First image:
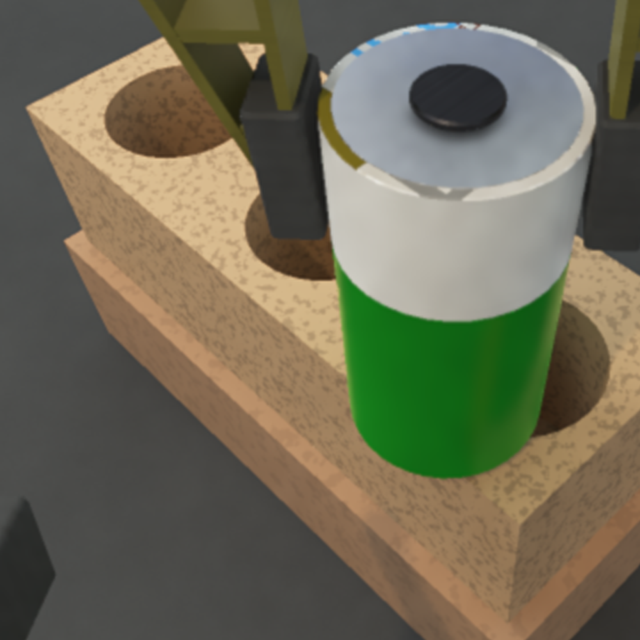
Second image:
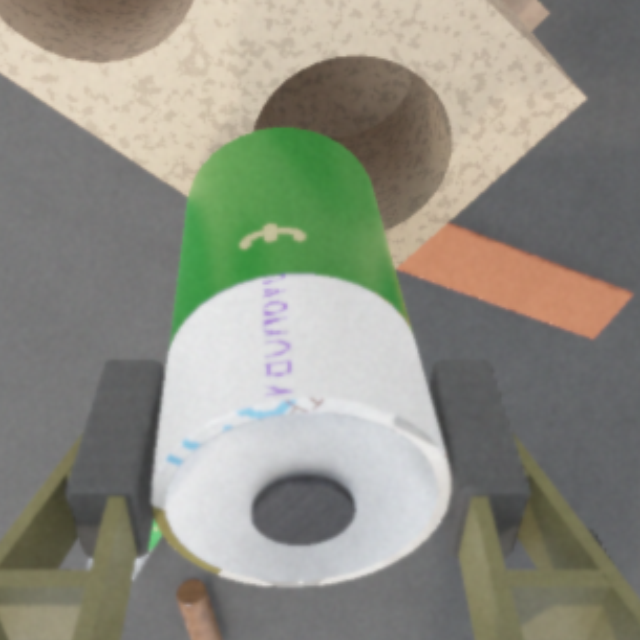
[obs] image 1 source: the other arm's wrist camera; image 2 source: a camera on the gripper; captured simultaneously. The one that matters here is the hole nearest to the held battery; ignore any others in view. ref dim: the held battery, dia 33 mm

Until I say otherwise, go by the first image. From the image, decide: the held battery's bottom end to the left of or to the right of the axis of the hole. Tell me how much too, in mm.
left, 12.2 mm

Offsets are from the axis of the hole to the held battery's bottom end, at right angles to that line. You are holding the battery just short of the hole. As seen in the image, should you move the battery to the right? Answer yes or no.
Yes

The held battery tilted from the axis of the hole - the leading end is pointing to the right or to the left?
left

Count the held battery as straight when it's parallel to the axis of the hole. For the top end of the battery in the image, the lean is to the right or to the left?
right

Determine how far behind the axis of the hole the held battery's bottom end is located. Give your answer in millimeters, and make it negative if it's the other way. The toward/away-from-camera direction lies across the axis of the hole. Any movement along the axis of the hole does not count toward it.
-10.2

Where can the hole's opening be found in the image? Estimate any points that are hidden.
(515, 358)

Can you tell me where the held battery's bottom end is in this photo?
(445, 396)

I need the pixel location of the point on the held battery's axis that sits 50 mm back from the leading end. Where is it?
(454, 173)

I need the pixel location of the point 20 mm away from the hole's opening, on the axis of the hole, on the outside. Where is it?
(522, 283)

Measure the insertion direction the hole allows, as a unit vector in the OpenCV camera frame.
[0.01, 0.58, 0.81]

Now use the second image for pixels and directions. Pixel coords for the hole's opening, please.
(351, 153)

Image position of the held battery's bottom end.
(281, 212)

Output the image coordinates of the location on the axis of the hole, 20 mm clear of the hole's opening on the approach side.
(361, 216)

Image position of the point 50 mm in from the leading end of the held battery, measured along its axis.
(297, 429)

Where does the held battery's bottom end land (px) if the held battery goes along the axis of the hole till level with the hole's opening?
(281, 207)

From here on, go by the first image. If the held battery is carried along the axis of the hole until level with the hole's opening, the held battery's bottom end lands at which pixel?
(445, 402)

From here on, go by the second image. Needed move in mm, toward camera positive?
9.5 mm

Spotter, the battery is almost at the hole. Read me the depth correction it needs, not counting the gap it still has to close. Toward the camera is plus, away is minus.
+9.5 mm
